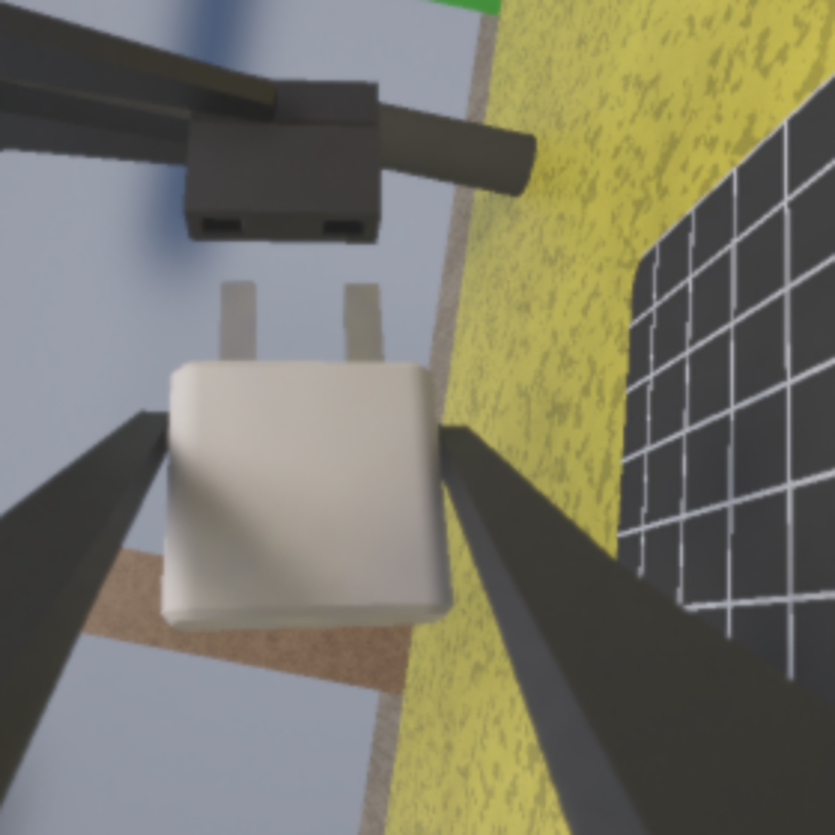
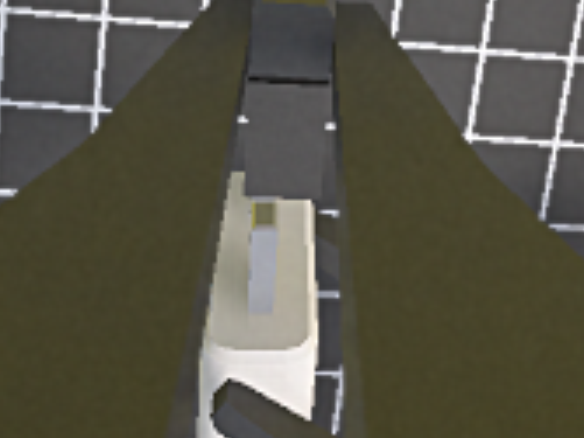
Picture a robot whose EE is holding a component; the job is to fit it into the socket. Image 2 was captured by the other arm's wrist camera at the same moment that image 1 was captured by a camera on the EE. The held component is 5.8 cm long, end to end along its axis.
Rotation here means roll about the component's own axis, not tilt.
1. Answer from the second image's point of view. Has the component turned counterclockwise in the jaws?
yes

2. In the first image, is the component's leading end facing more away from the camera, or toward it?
away
